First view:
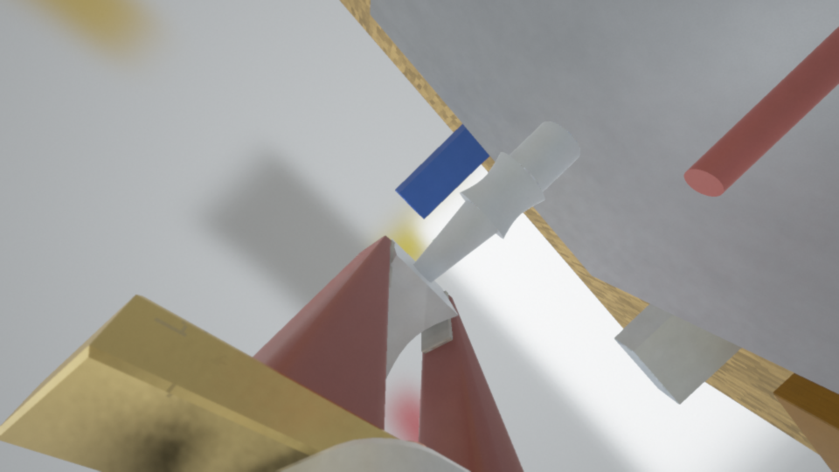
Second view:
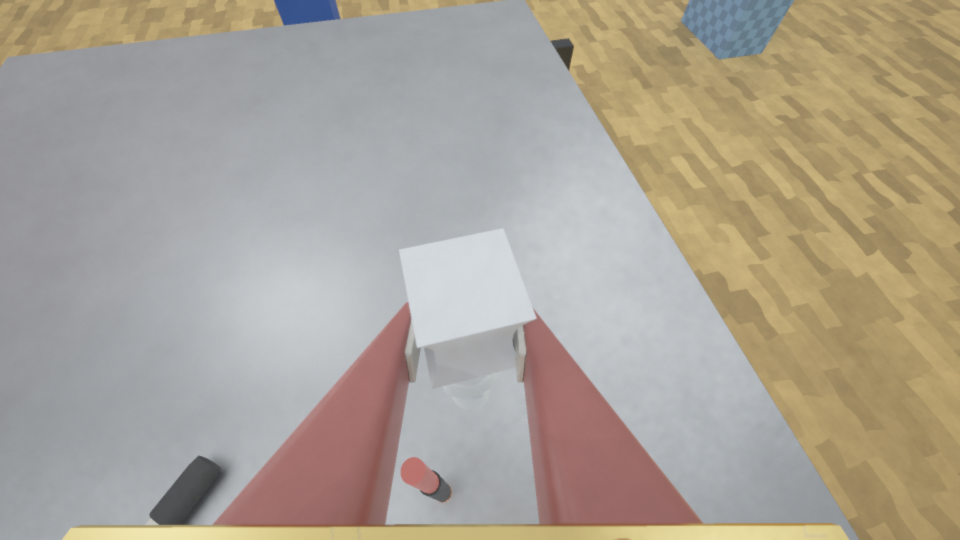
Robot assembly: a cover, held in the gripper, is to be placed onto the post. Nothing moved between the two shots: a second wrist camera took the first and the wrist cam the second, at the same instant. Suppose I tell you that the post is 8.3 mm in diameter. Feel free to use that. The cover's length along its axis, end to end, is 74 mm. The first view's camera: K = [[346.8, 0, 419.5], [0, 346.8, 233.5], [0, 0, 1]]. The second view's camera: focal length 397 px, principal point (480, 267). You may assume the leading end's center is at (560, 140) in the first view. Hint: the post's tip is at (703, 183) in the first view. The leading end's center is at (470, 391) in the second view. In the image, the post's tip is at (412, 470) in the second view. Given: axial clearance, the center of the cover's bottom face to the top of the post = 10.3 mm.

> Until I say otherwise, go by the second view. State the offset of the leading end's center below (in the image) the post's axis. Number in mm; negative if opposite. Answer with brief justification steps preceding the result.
Leading end at (470, 391), post at (412, 470)
Gap along the axis ≈ 10.3 mm
Pushed straight on, it lands at (471, 399)
Its miss has a component of 71.4 px toward the top of the picture
Scale that way ≈ 3.09 px/mm
Offset = 71.4 / 3.09 = 23.1 mm
=> -23.1
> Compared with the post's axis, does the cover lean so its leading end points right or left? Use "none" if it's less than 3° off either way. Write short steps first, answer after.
Leading end at (470, 391)
50 mm back along its center line: (467, 334)
If it were straight, that would be at (467, 334)
The difference has a component of 0.0 px left
At about 4.28 px/mm, that's 0.0 / 4.28 = 0.0 mm
Its rear end leans asin(0.0 / 50) = 0° that way
=> none
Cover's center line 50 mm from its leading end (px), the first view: (419, 276)
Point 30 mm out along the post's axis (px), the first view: (603, 277)
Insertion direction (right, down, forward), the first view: [0.72, -0.70, -0.02]
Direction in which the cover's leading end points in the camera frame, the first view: [0.72, -0.70, -0.02]
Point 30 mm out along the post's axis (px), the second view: (397, 459)
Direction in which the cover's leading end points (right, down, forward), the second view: [-0.01, 0.53, 0.85]
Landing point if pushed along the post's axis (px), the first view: (590, 111)
